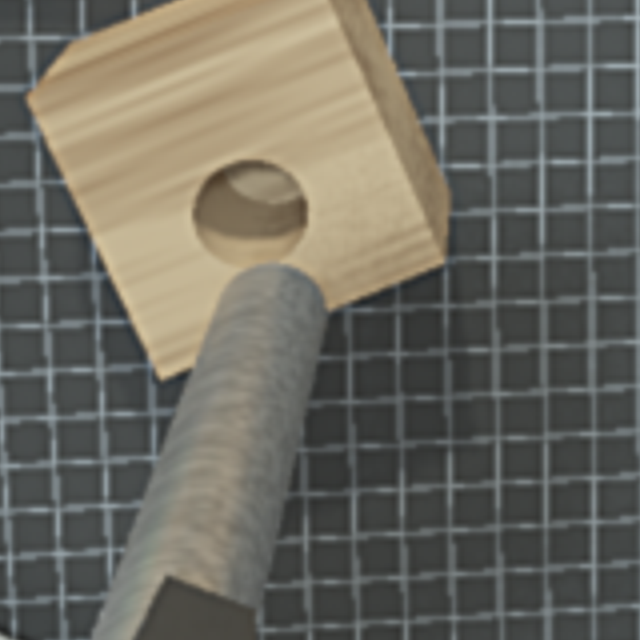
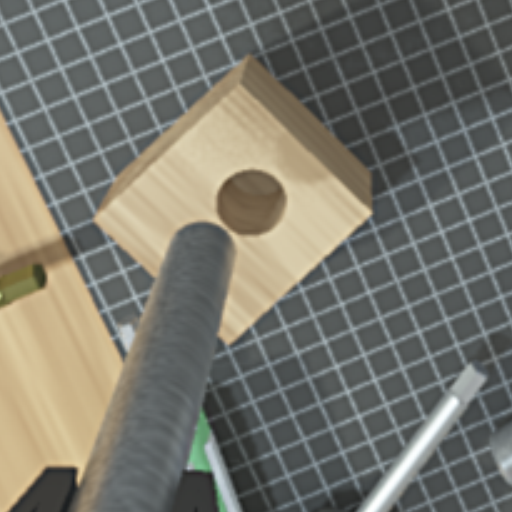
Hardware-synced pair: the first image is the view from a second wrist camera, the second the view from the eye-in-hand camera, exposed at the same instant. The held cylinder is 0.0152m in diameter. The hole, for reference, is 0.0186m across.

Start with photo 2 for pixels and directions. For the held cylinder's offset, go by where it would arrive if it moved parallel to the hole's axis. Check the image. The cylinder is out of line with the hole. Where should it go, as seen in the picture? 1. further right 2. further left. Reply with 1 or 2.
1

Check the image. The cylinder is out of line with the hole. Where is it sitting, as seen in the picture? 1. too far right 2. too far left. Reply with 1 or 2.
2

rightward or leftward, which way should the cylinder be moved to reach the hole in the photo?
rightward

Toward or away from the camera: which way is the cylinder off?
Toward the camera
